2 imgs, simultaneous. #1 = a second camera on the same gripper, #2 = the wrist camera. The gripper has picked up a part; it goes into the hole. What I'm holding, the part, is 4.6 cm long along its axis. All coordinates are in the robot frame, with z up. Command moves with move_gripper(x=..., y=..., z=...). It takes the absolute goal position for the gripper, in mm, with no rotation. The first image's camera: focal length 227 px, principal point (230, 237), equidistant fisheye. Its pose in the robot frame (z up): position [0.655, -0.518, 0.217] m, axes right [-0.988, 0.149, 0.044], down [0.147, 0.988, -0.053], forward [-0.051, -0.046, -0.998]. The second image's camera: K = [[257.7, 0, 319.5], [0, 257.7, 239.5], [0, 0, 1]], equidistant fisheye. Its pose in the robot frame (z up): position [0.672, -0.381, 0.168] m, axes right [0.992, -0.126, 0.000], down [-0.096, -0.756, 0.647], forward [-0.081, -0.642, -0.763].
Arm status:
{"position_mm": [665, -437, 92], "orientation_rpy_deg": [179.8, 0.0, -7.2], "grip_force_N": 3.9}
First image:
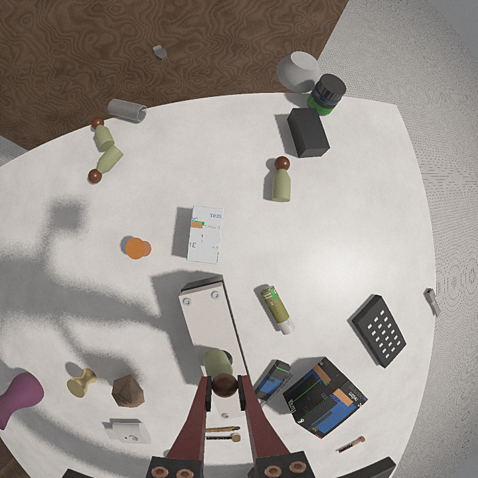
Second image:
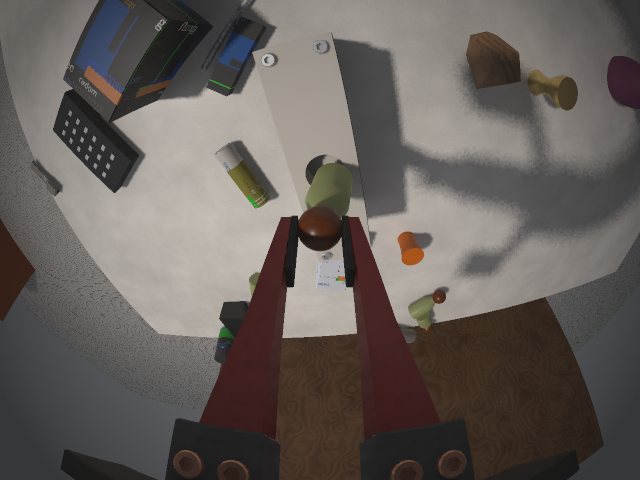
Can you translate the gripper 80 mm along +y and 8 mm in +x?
move_gripper(x=673, y=-357, z=92)
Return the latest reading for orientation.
[179.8, 0.0, -7.2]
